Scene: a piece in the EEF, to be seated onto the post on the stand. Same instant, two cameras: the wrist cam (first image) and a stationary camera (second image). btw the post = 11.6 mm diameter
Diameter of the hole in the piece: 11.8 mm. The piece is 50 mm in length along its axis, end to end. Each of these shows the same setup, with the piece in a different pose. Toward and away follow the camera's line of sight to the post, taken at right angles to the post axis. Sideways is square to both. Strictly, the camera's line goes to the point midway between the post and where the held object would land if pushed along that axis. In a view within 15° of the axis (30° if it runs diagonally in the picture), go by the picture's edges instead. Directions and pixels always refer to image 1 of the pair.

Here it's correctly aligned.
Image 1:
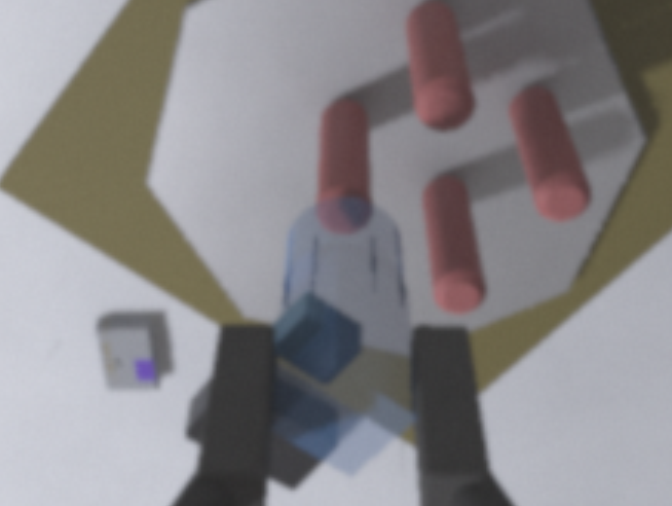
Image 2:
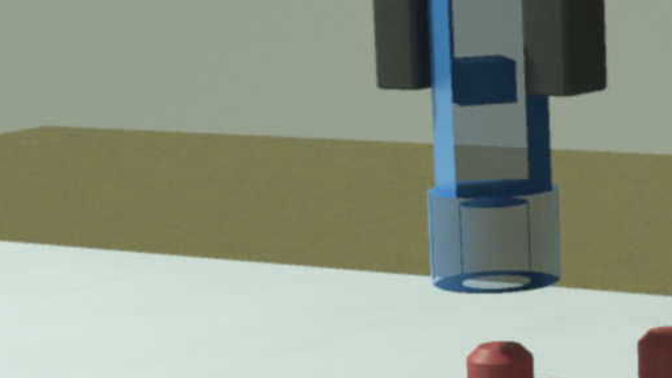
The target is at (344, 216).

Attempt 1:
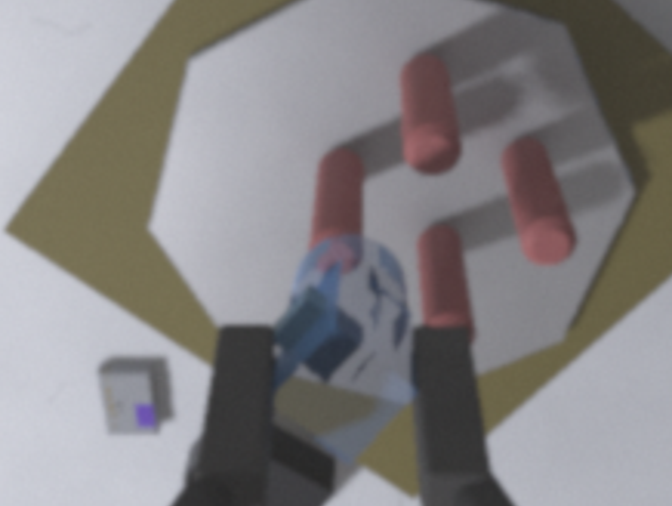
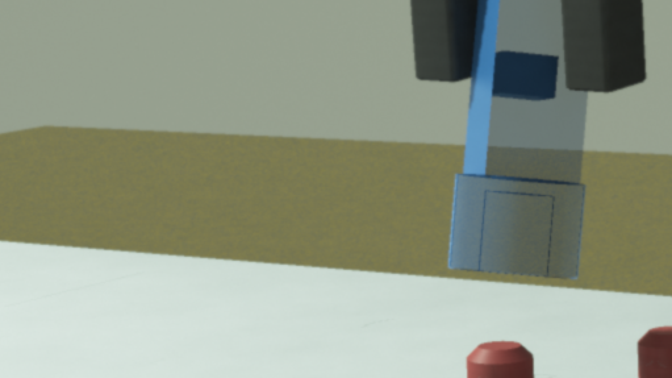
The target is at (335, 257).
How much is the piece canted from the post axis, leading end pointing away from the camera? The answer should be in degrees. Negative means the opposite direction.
12

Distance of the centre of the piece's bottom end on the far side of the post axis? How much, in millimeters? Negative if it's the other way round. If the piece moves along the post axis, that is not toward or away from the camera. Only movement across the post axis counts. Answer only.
-0.5

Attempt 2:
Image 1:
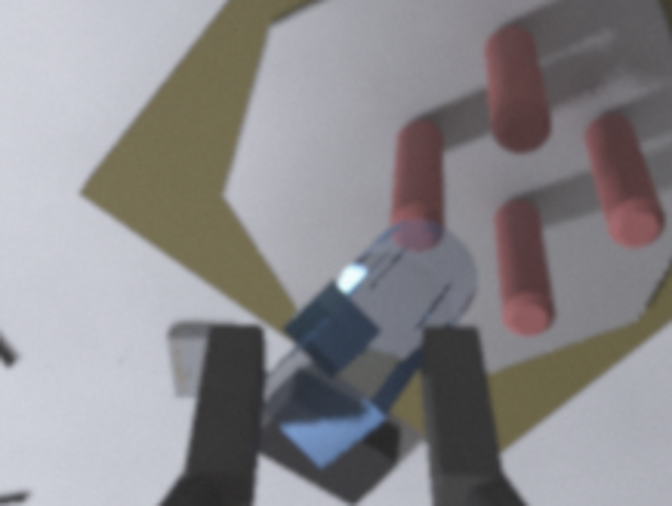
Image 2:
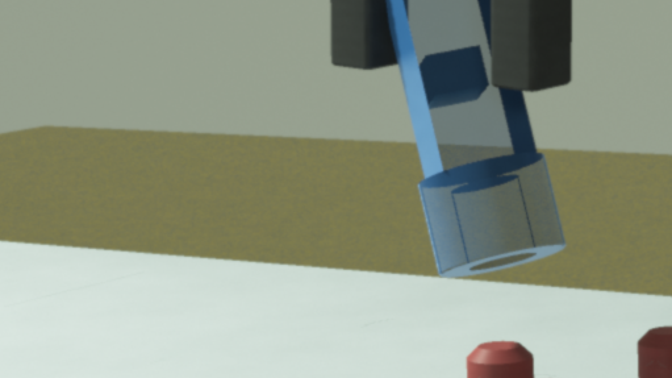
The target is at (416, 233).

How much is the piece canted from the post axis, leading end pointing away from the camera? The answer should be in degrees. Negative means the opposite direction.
7

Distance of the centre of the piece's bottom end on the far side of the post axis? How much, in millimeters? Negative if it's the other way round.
0.0

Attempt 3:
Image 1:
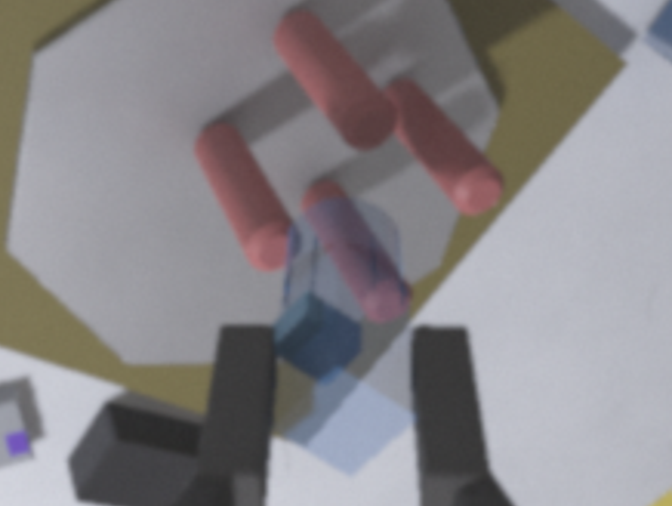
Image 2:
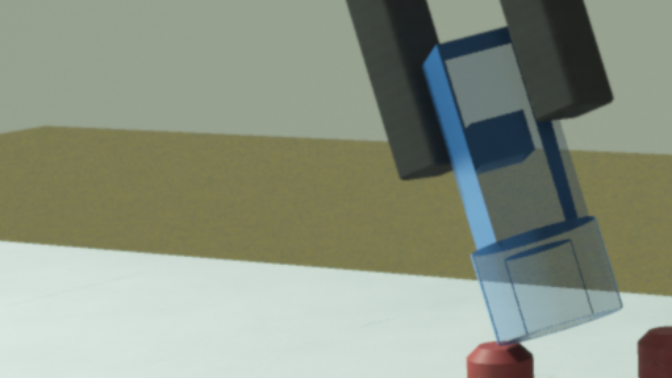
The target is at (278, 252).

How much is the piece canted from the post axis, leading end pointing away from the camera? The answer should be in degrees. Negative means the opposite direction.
12

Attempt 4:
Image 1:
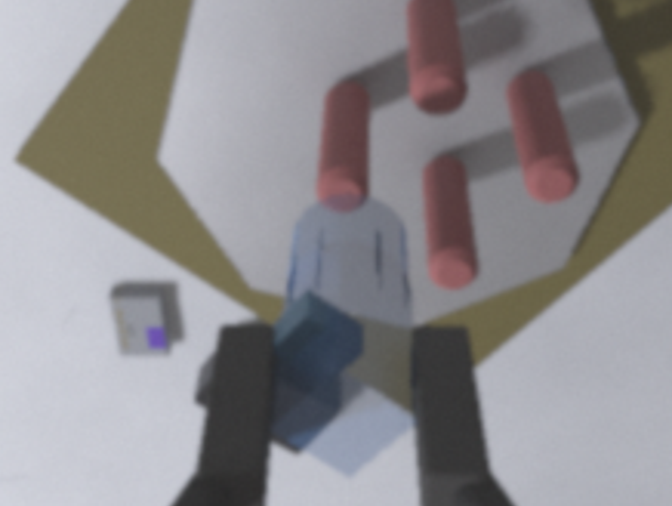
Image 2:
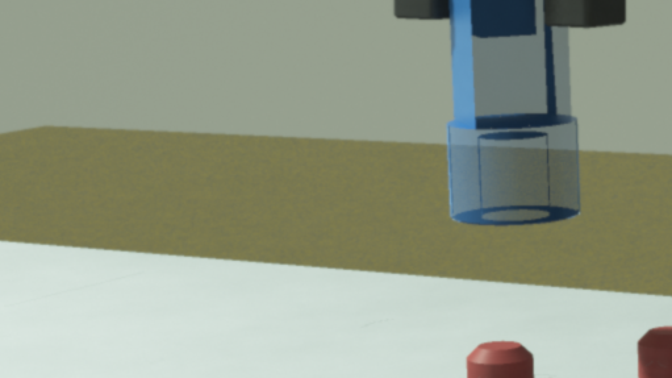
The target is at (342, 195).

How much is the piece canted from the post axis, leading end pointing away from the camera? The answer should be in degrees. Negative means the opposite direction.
0

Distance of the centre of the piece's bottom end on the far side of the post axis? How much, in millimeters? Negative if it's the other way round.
-3.4
